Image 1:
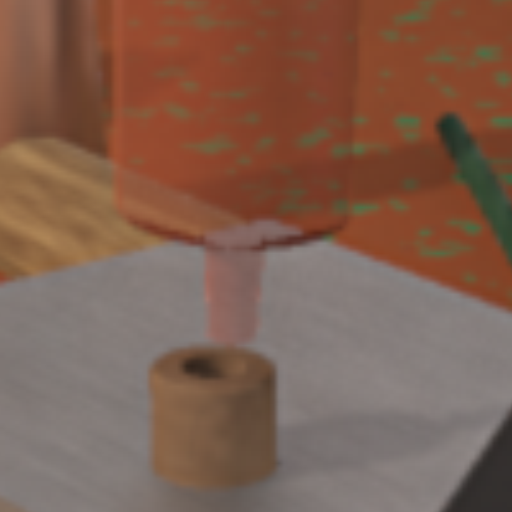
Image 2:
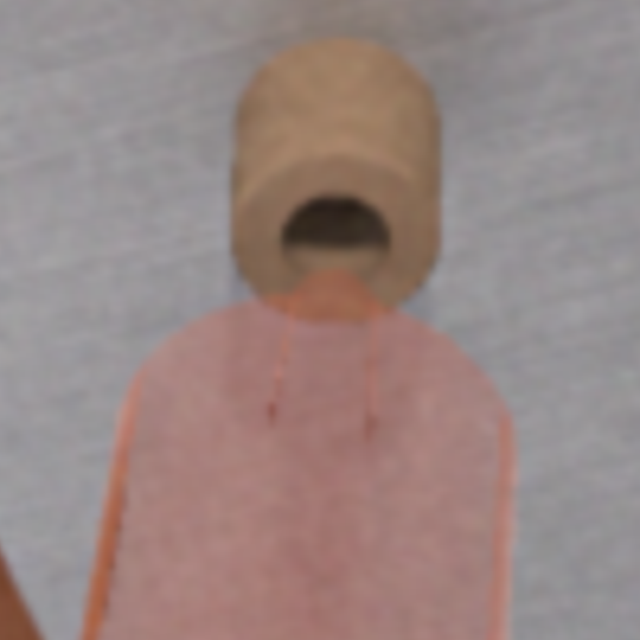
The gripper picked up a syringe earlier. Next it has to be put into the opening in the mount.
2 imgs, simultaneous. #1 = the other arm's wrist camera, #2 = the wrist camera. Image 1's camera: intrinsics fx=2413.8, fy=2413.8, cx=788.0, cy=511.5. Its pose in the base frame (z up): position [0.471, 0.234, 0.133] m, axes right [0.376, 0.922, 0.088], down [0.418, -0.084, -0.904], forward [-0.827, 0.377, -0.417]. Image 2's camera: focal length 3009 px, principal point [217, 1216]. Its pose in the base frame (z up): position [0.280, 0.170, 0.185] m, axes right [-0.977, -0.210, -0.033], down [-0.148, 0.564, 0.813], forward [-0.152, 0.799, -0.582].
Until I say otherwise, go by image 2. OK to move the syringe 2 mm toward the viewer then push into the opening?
Not yet. Tilt the syringe's rear end 4 deg to the right, pivoting on its leading end. Then make that move, and slide it straight in.
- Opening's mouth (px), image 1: [213, 366]
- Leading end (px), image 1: [232, 335]
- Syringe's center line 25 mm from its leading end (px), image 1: [237, 79]
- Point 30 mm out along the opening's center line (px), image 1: [209, 53]
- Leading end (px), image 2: [333, 303]
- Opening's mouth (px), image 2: [335, 241]
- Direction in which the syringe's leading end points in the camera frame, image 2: [0.09, -0.81, 0.58]
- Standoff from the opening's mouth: 3 mm
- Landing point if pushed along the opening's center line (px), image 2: [334, 269]
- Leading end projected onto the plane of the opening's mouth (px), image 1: [232, 363]
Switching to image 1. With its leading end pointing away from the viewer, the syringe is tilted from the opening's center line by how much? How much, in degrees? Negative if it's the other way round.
3
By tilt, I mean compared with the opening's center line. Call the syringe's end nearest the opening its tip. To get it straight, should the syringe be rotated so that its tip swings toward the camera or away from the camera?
Toward the camera
